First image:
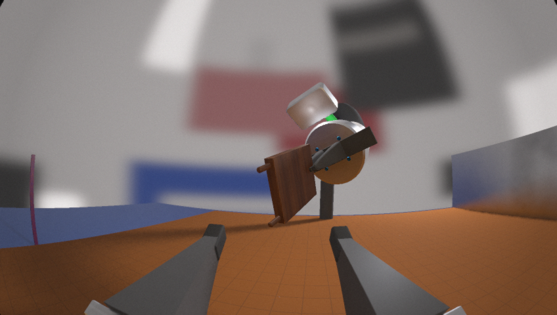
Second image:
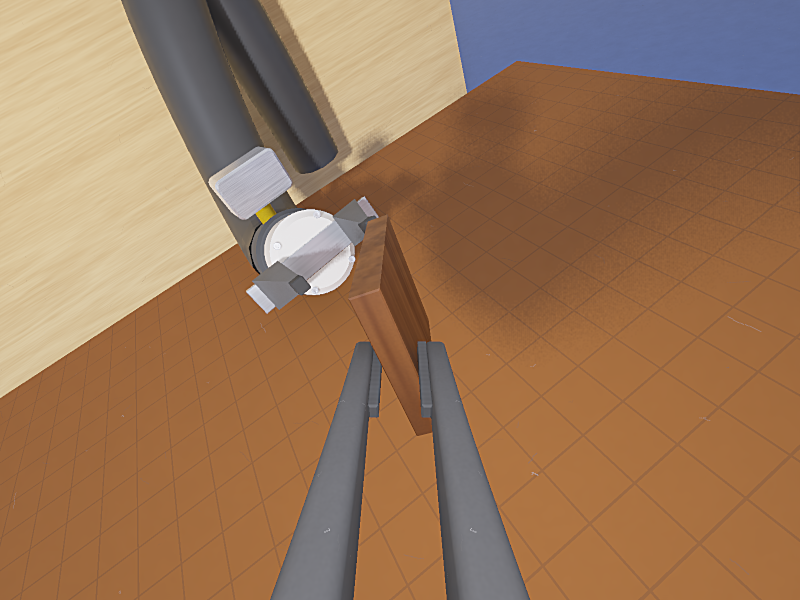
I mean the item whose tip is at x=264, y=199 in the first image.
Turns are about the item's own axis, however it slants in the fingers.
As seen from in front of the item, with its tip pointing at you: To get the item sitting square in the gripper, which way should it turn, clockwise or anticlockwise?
Anticlockwise
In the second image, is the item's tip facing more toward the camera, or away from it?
Away
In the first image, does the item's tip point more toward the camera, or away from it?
Toward
